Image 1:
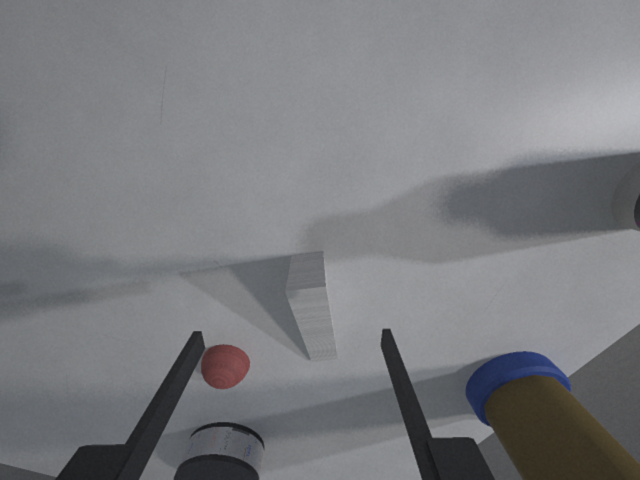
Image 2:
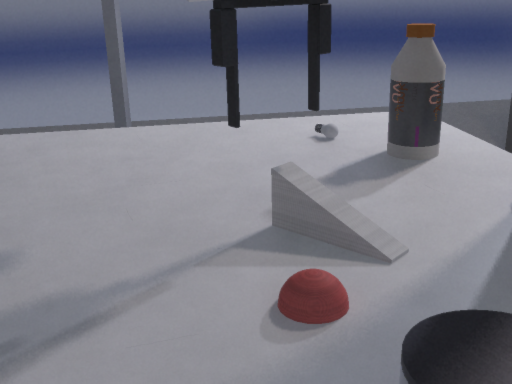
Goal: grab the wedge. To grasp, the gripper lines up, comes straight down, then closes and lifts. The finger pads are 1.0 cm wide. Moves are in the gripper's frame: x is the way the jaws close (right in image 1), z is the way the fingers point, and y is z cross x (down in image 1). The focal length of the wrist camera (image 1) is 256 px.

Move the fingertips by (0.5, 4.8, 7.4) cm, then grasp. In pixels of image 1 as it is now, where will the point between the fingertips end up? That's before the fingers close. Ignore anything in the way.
(308, 315)

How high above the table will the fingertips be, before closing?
1.5 cm

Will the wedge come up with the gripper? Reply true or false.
true

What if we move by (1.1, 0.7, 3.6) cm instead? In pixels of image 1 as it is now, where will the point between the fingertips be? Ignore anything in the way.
(316, 302)

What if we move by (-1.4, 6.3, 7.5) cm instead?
(286, 328)

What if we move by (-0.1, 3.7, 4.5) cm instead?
(298, 330)

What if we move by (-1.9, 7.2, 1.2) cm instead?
(267, 413)
